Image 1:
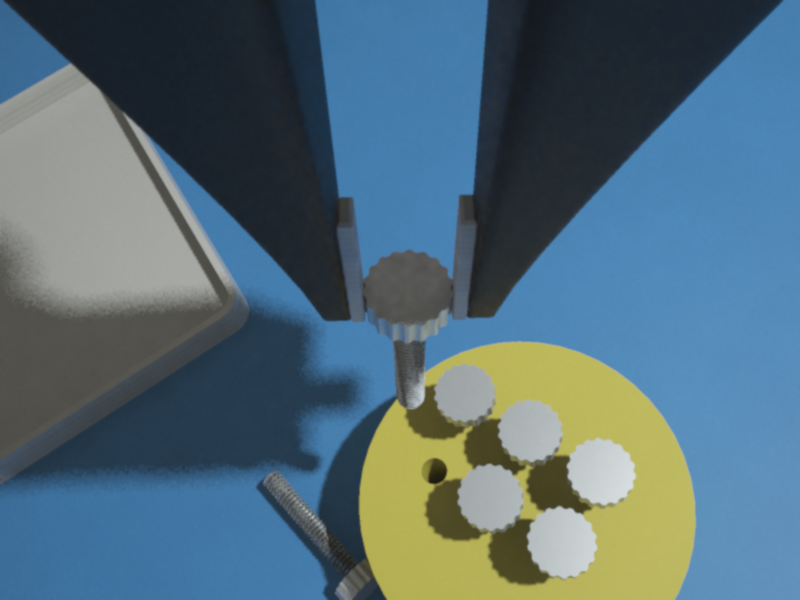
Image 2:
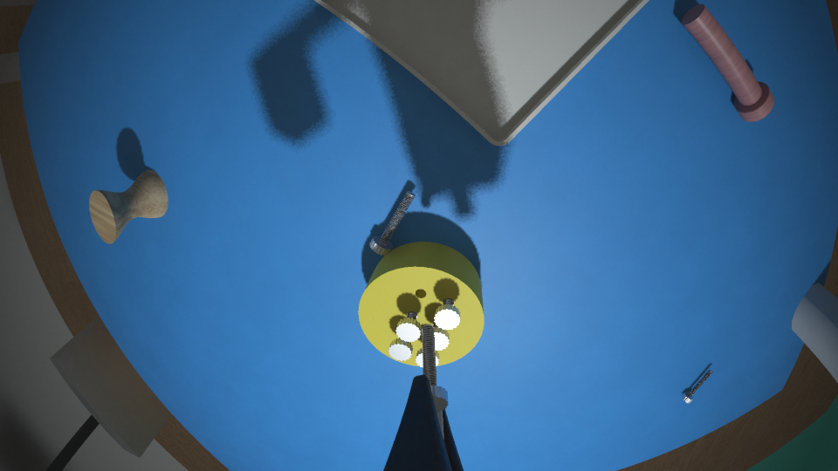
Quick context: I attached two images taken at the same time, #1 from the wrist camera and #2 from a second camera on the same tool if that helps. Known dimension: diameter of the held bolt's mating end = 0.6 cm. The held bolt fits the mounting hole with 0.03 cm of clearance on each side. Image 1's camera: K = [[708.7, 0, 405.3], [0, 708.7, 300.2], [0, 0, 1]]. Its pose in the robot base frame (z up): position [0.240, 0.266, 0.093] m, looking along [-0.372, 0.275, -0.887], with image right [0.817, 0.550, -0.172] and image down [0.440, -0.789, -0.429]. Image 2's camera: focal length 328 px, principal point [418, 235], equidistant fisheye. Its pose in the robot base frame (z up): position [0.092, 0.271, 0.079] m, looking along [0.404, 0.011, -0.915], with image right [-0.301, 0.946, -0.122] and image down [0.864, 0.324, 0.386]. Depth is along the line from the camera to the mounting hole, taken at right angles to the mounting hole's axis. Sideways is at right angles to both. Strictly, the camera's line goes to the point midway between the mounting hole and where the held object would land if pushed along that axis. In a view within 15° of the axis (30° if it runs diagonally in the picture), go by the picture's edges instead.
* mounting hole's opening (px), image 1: [434, 471]
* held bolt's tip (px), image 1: [410, 396]
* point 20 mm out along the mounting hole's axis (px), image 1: [422, 451]
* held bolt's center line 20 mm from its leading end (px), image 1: [409, 354]
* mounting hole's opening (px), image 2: [420, 293]
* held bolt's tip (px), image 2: [428, 328]
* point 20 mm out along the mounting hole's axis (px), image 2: [416, 313]
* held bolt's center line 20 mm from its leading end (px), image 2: [429, 360]
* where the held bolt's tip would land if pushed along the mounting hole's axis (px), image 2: [434, 291]
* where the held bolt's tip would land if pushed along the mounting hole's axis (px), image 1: [433, 439]

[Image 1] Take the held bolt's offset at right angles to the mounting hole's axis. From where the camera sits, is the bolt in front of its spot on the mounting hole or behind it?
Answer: behind

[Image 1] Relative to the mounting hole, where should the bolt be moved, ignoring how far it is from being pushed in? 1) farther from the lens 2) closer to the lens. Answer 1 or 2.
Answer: 2

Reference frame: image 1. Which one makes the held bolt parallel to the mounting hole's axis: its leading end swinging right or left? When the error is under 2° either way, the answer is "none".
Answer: right

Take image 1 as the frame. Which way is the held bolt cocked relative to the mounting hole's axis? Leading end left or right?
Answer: left
